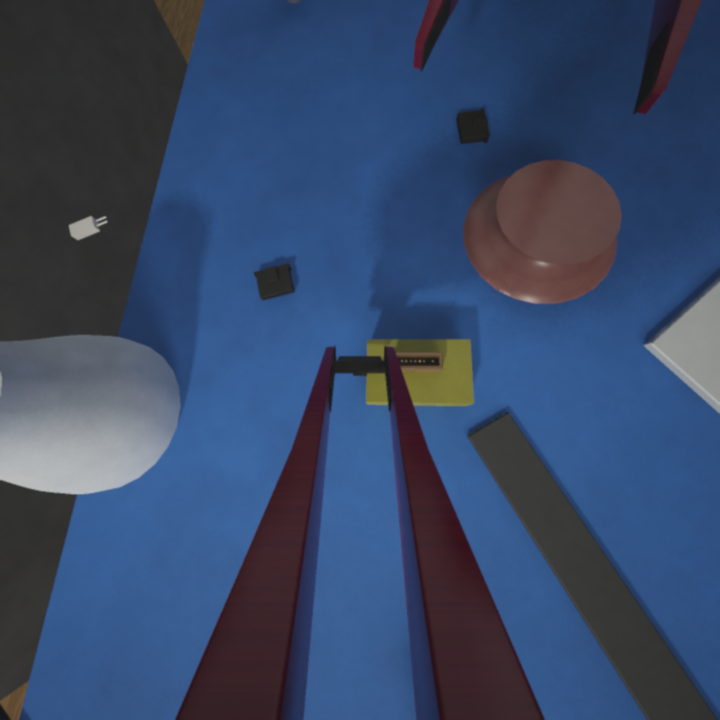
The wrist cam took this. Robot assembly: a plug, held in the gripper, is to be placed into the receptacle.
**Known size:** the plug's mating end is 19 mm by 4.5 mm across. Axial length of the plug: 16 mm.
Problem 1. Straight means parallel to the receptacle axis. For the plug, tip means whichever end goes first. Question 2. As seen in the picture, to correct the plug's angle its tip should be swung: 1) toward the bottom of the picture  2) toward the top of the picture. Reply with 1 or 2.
1
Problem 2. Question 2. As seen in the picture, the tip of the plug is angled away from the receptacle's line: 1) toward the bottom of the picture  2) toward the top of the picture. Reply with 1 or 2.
2
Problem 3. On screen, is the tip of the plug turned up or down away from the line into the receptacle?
up
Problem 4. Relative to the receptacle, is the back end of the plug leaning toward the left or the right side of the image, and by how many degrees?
Toward the right side, 4 degrees
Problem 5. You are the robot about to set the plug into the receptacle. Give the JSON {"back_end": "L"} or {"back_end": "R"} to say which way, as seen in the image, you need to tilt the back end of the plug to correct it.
{"back_end": "L"}
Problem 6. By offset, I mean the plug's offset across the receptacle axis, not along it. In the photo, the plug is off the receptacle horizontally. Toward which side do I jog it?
The right side
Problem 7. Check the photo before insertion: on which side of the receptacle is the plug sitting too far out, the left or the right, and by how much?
The left, 26 mm
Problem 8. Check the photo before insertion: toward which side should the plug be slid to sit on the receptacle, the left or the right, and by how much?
The right, 26 mm
